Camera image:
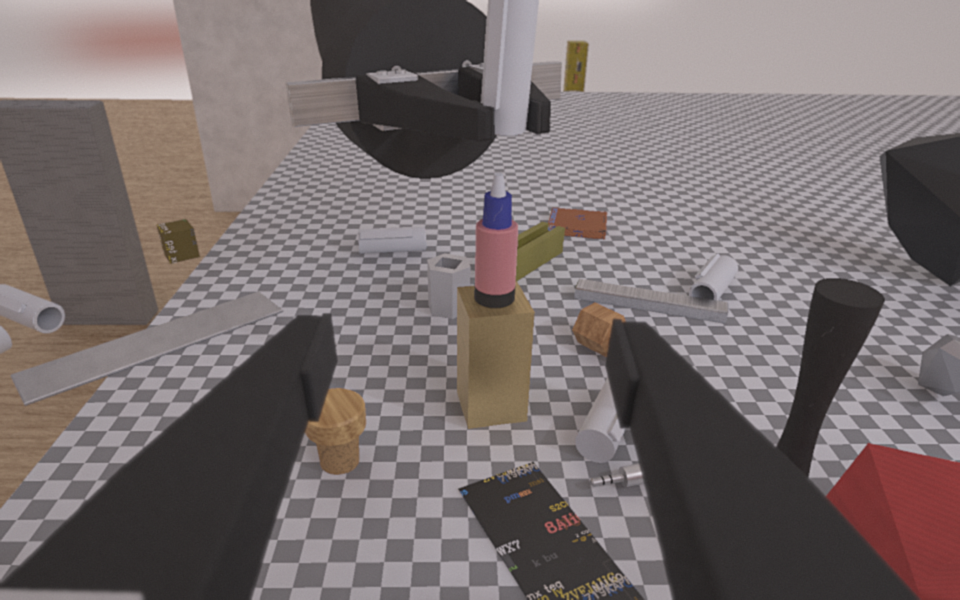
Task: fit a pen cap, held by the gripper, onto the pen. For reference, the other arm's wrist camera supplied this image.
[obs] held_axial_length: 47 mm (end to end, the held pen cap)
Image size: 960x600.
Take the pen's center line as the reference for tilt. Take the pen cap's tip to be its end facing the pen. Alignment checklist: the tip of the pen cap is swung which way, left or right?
left

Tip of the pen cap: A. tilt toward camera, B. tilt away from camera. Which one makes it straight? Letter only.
A

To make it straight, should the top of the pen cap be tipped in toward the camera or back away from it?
It should be tipped 3 degrees back away from the camera.

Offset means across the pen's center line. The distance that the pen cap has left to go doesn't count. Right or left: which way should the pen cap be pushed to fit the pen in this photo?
It should be pushed to the left.

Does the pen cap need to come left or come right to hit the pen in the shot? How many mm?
Left, 0.8 mm

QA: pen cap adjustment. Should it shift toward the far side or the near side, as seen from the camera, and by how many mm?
Far side, 2.2 mm

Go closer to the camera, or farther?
Farther.
